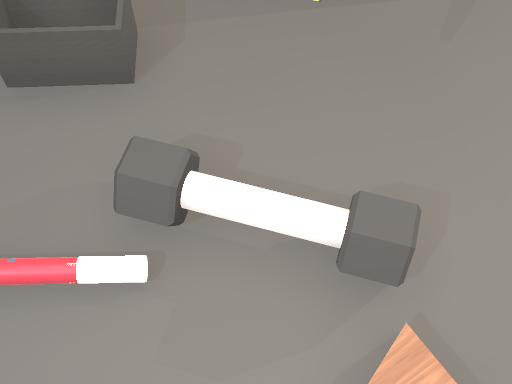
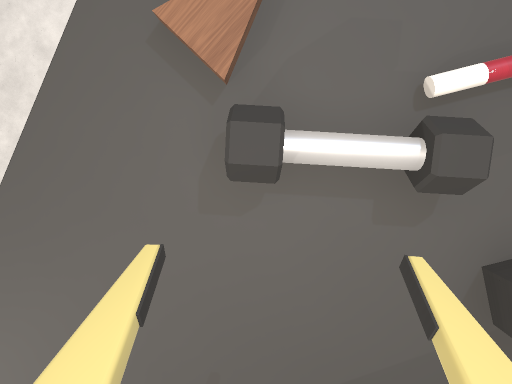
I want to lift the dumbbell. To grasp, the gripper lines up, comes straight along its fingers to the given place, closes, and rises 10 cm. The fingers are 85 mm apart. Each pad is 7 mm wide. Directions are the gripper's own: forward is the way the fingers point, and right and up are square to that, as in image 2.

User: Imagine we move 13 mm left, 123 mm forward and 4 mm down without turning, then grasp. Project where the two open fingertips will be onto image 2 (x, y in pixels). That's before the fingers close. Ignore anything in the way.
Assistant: (192, 115) and (320, 120)

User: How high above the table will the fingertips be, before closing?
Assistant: 47 mm

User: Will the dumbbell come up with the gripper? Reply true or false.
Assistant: false

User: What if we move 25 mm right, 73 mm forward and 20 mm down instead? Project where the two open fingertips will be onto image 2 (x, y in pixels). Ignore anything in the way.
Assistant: (245, 181) and (395, 187)

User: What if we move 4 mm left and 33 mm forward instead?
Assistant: (173, 193) and (367, 202)

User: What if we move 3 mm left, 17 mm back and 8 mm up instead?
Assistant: (138, 272) and (417, 285)

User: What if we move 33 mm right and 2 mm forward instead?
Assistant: (256, 251) and (491, 261)
